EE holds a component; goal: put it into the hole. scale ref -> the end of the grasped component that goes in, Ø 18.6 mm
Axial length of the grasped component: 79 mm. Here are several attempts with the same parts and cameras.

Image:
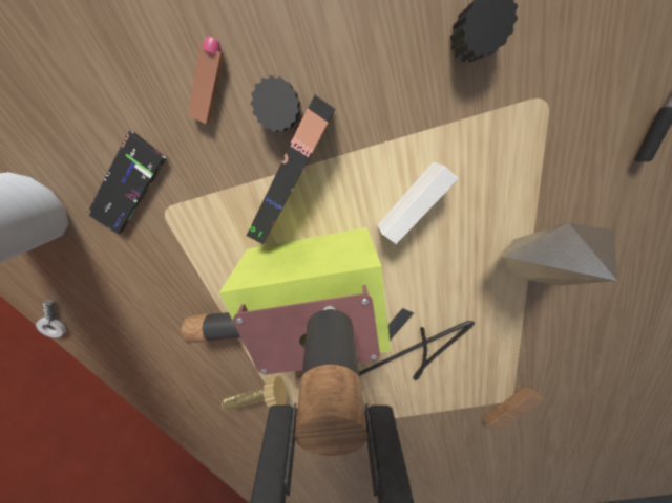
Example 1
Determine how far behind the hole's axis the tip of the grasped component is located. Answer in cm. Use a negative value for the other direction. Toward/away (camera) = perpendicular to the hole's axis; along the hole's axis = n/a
-3.15
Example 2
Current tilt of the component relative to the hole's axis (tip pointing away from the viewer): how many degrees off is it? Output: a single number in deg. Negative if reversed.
0
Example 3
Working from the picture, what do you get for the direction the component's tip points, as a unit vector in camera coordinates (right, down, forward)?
[0.01, -0.47, 0.88]

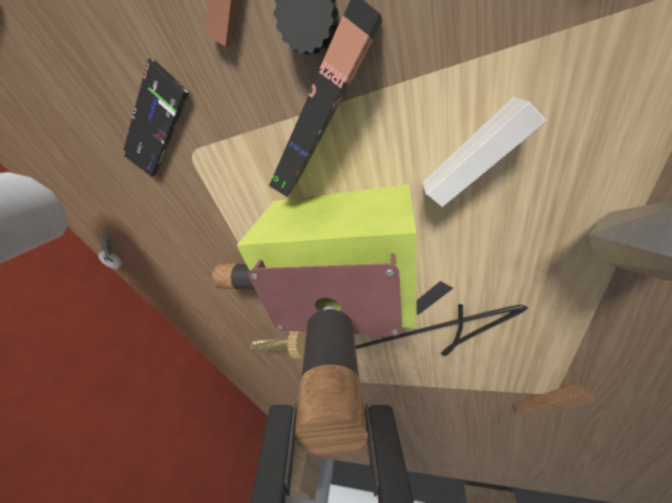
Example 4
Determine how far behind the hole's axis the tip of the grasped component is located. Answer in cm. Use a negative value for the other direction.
-0.03
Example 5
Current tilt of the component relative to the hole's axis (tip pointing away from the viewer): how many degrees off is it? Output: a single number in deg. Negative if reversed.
12
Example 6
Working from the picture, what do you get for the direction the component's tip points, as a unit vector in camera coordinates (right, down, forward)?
[0.01, -0.47, 0.88]

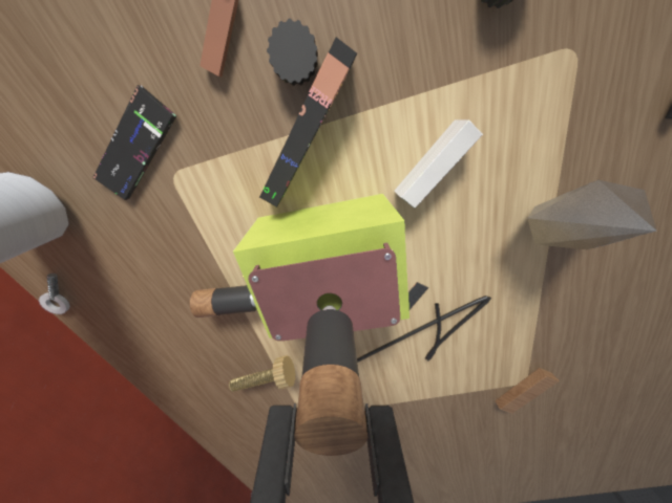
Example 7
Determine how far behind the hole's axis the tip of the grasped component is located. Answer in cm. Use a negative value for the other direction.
0.00
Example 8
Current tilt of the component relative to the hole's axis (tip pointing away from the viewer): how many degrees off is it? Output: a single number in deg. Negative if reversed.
0
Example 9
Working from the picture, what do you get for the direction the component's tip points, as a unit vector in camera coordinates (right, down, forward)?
[0.01, -0.47, 0.88]

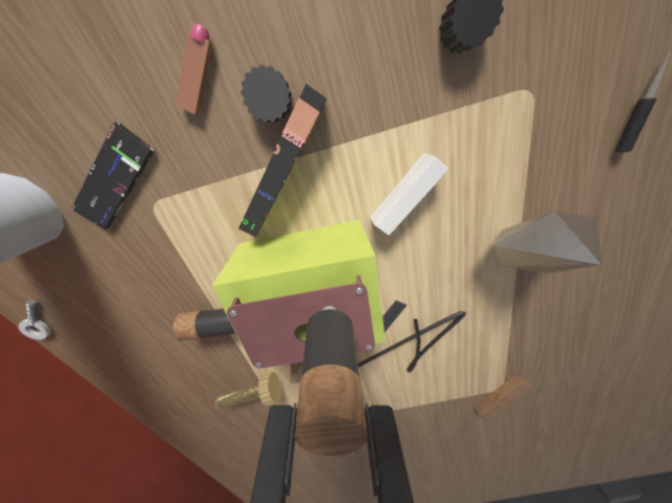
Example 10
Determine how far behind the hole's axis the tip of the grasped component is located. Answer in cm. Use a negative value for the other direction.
-2.52
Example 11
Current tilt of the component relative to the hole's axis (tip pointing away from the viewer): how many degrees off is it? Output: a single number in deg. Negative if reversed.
0
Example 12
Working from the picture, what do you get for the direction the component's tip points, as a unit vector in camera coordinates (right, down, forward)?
[0.01, -0.47, 0.88]

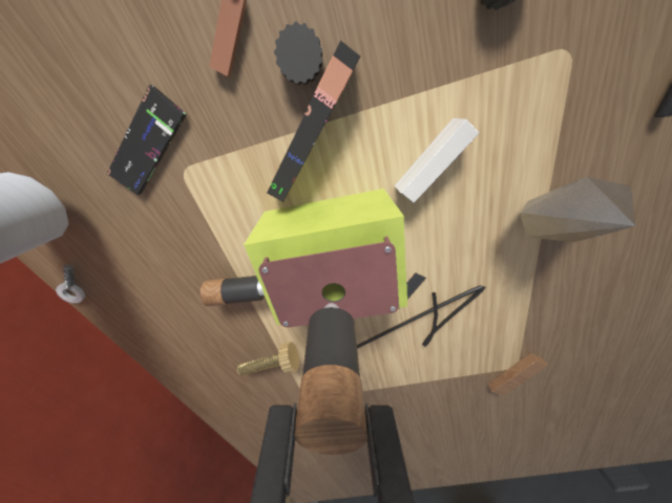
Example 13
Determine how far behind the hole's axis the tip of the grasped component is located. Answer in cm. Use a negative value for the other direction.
-0.56
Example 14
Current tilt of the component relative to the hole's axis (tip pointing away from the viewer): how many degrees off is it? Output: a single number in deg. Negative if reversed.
0
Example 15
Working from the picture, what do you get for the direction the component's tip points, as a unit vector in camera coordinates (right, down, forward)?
[0.03, -0.50, 0.86]
